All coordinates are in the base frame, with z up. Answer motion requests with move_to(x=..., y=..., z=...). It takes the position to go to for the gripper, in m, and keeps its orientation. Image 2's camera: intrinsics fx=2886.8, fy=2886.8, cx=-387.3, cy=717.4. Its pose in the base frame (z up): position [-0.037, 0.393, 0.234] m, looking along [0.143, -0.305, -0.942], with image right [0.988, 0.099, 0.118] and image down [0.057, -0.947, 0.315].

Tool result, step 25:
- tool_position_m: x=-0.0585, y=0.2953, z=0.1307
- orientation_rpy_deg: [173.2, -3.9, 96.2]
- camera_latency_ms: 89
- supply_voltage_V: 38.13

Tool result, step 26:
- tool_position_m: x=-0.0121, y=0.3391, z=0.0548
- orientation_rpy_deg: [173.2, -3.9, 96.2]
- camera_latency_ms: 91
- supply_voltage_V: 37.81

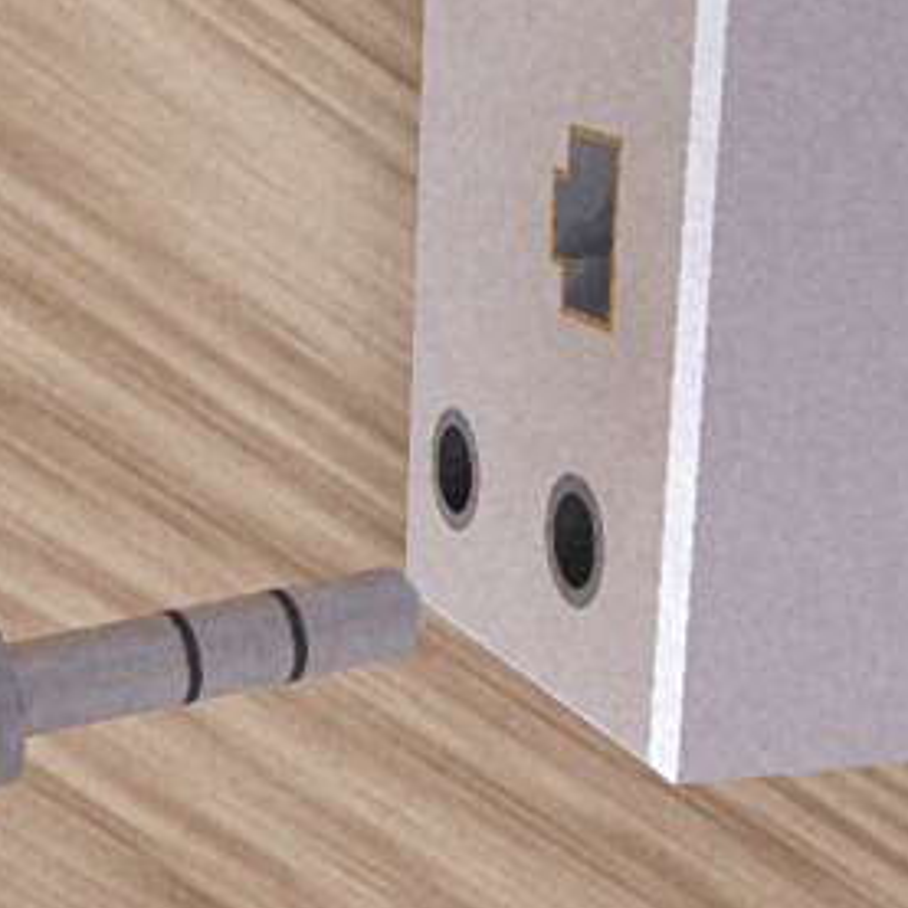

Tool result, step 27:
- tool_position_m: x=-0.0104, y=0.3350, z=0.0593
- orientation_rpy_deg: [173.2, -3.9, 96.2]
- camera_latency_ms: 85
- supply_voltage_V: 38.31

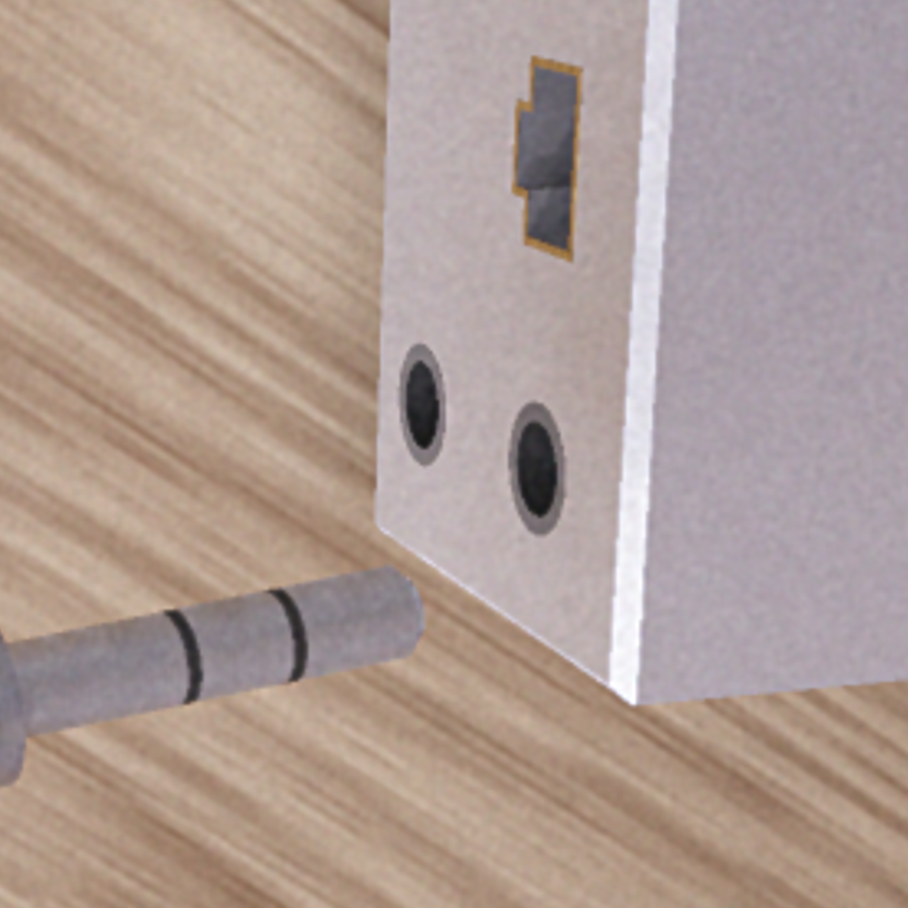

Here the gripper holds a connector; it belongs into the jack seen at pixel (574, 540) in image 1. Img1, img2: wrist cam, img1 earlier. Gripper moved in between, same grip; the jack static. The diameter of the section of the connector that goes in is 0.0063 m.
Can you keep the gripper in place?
move_to(x=-0.0104, y=0.3350, z=0.0593)
